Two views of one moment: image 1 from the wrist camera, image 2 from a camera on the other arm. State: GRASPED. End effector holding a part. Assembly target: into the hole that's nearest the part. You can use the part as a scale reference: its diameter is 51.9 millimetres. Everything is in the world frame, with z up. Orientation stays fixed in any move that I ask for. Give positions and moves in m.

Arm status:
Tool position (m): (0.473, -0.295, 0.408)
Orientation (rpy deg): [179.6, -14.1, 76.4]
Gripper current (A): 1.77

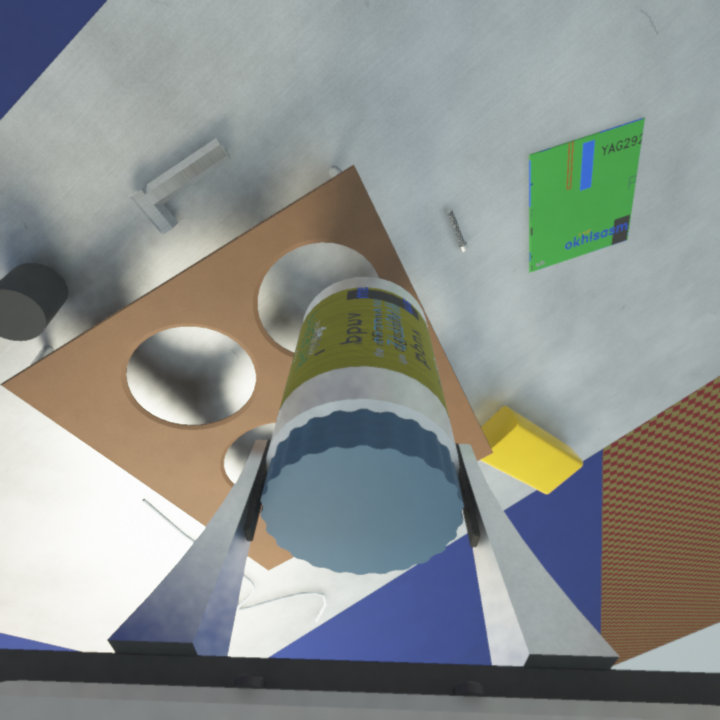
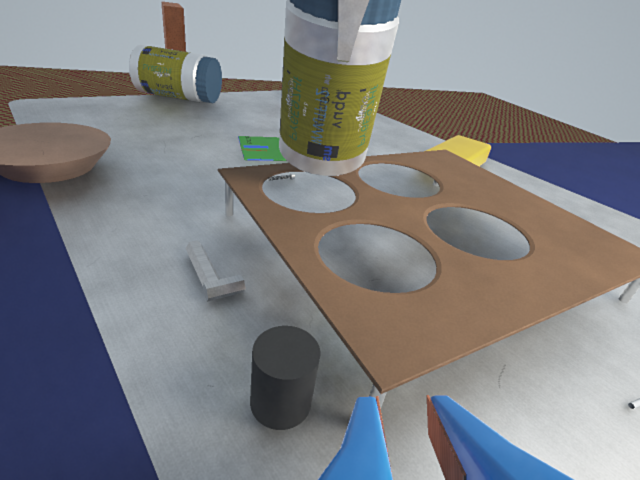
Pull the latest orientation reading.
[179.6, -14.1, 76.4]
